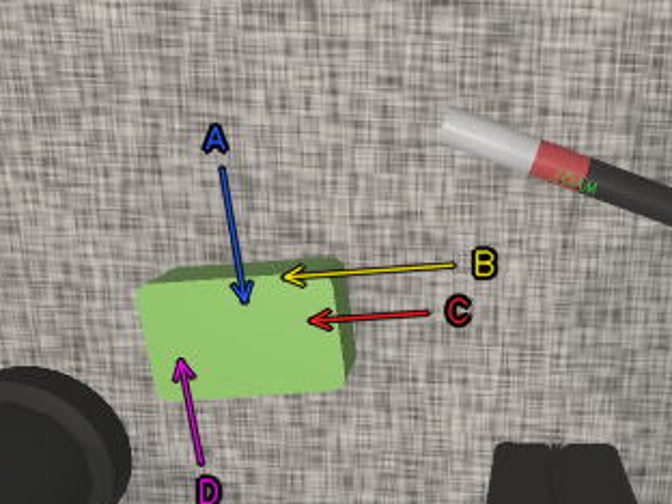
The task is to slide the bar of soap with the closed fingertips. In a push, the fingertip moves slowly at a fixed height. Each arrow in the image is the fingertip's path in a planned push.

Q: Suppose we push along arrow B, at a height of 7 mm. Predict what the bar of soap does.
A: It slides, and turns counterclockwise by about 15° (seen from above).
